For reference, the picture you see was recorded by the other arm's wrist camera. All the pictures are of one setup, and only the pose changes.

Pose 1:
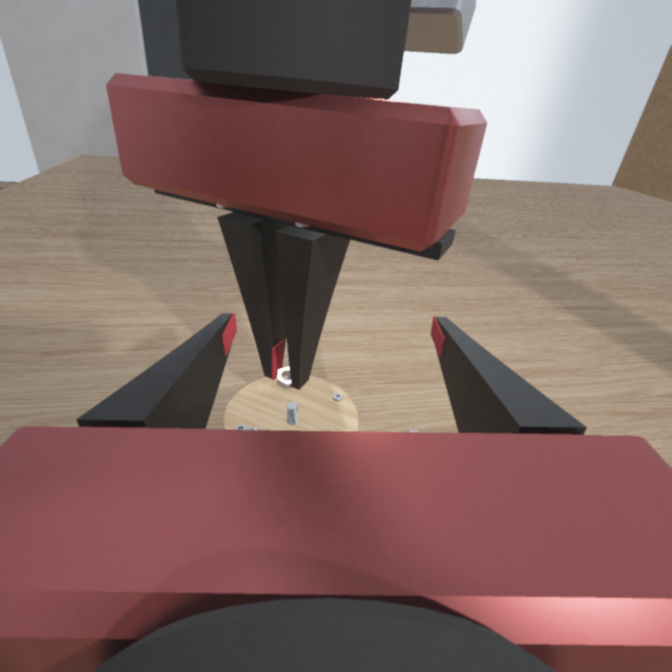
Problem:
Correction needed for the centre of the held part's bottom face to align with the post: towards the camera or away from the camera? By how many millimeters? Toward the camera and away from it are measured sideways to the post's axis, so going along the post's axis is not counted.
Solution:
towards, 0.4 mm
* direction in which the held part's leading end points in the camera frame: [-0.21, 0.67, 0.71]
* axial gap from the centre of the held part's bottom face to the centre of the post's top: 16.1 mm

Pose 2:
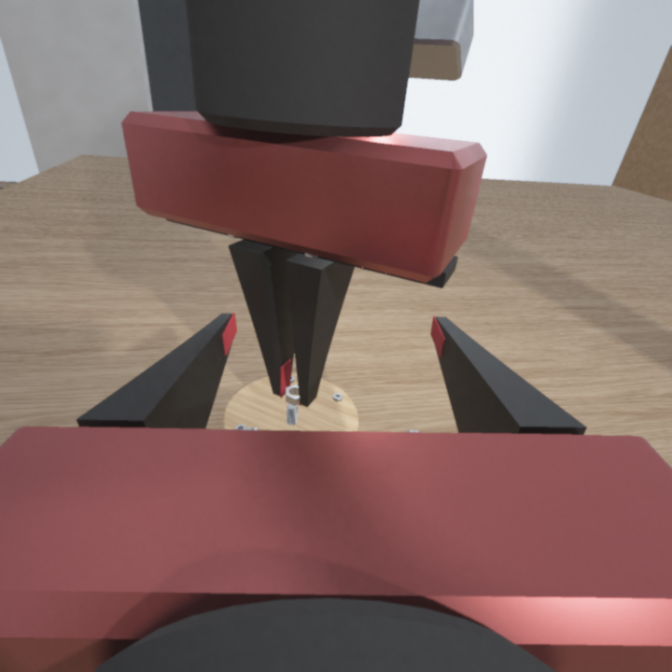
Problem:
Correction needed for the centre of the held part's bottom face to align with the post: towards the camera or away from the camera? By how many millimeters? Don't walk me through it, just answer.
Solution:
away, 0.7 mm
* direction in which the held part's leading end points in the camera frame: [-0.14, 0.83, 0.54]
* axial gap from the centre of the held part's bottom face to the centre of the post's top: 5.2 mm

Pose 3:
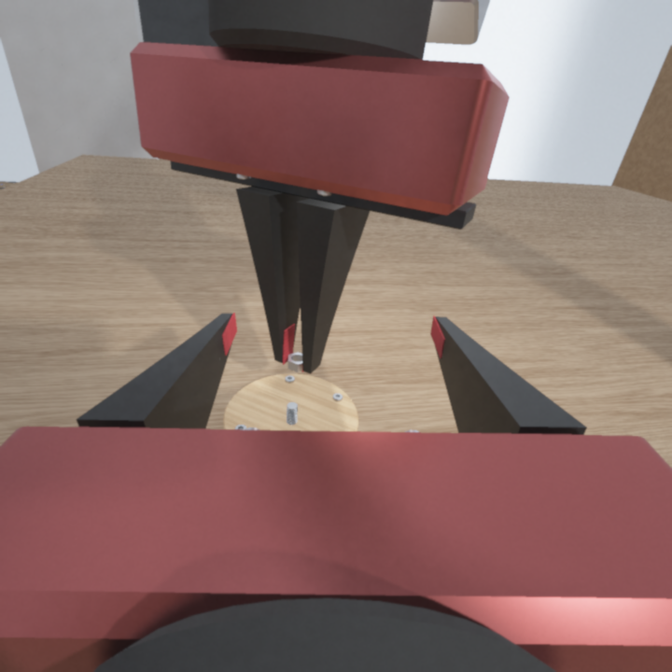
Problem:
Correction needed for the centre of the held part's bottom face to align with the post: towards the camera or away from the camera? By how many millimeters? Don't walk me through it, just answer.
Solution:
towards, 0.9 mm
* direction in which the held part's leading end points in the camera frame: [-0.10, 0.87, 0.48]
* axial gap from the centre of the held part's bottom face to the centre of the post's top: 25.1 mm

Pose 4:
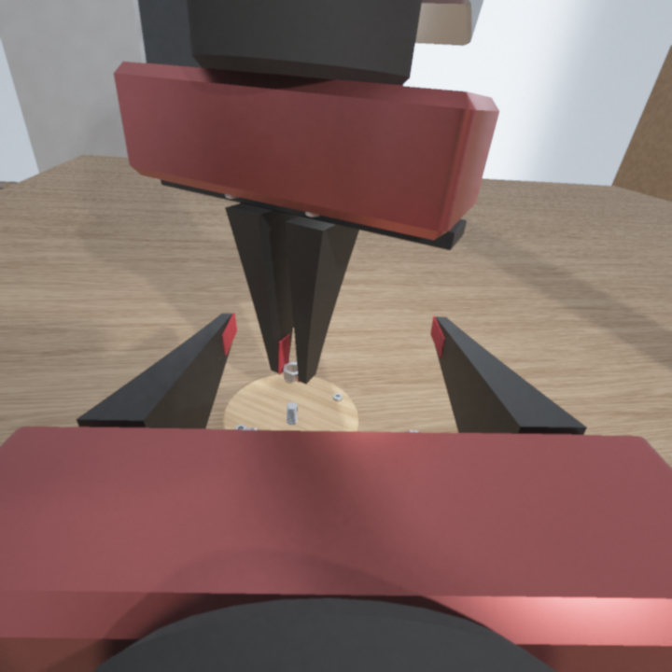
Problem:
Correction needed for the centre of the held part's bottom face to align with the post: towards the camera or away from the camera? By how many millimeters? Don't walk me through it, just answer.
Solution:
0.0 mm
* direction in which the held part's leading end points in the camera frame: [-0.08, 0.85, 0.52]
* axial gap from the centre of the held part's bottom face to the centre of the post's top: 19.7 mm

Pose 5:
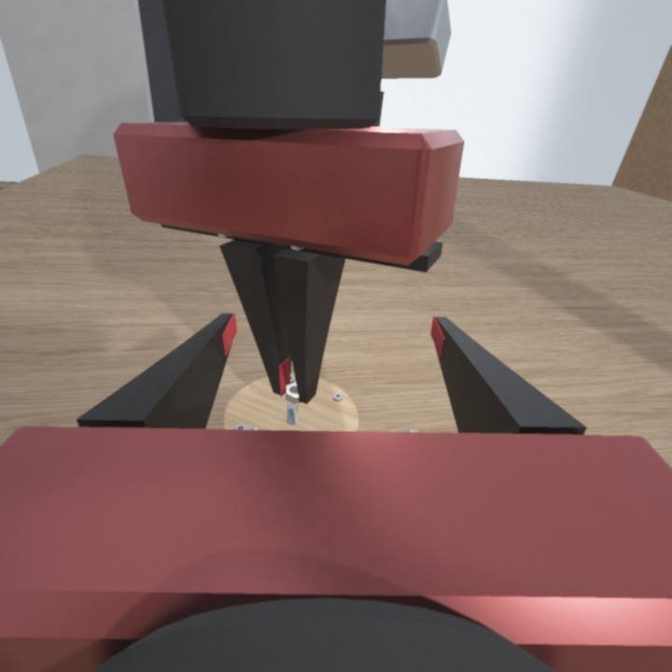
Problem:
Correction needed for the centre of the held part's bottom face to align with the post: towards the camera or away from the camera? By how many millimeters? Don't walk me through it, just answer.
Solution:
towards, 1.5 mm
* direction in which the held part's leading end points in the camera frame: [-0.20, 0.80, 0.57]
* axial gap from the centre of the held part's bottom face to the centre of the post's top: 4.7 mm

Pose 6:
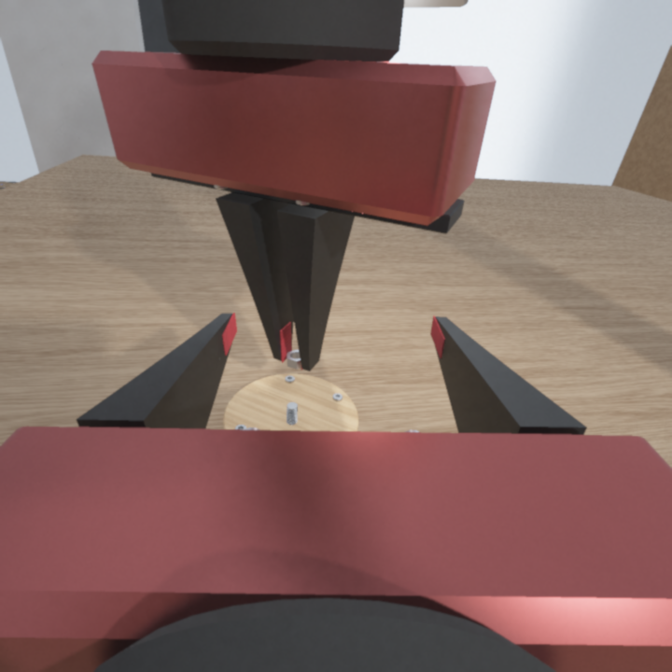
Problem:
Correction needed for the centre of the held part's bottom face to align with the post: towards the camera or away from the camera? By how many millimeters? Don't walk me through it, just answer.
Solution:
towards, 3.1 mm
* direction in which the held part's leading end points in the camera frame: [-0.03, 0.88, 0.48]
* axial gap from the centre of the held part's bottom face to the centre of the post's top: 25.2 mm

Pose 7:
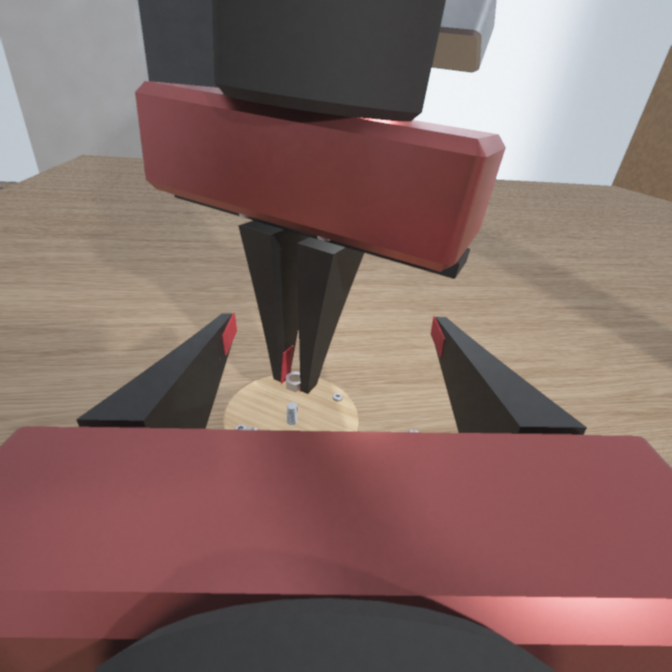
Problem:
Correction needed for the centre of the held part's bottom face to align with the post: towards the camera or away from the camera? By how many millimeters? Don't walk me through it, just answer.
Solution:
towards, 2.2 mm
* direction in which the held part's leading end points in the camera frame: [-0.05, 0.83, 0.55]
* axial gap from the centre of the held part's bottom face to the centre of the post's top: 11.9 mm

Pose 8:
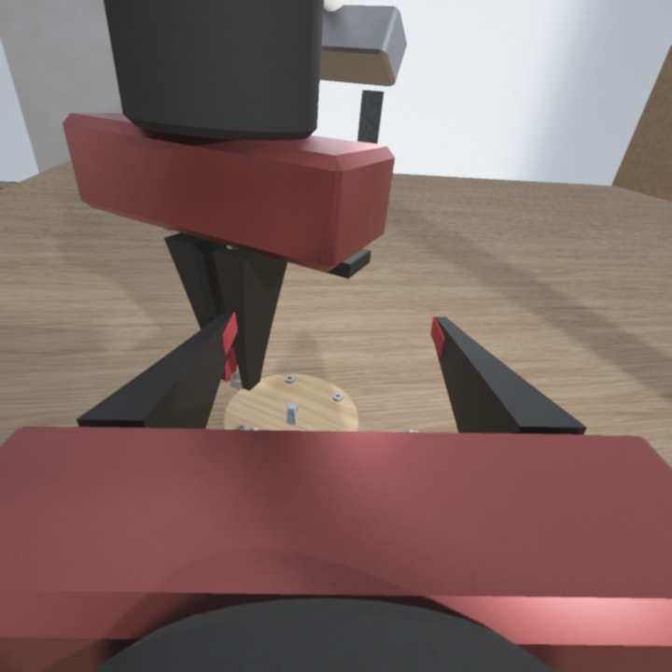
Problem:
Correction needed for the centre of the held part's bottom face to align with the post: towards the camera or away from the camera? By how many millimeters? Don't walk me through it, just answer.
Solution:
towards, 19.0 mm
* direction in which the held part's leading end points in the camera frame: [-0.08, 0.85, 0.52]
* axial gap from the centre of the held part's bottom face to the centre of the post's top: 0.8 mm
